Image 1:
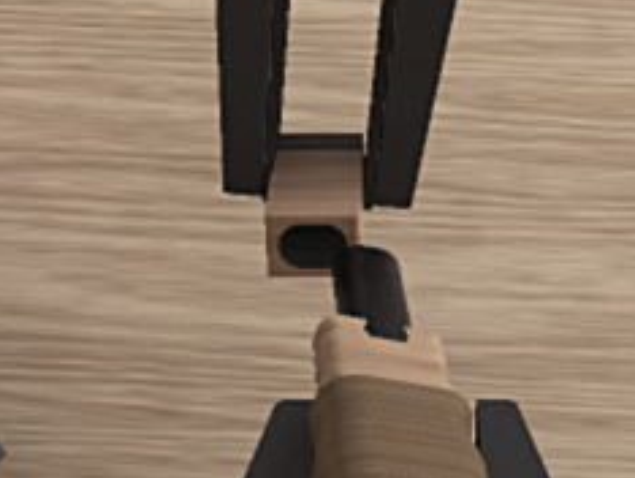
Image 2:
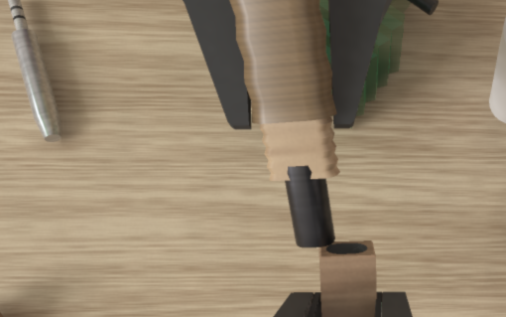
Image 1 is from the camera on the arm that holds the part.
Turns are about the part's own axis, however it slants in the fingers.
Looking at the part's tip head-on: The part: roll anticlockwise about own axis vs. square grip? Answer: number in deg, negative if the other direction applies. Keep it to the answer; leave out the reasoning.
16.9
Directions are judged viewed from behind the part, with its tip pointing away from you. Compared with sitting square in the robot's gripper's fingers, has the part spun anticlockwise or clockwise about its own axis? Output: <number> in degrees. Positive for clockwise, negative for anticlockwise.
16.9
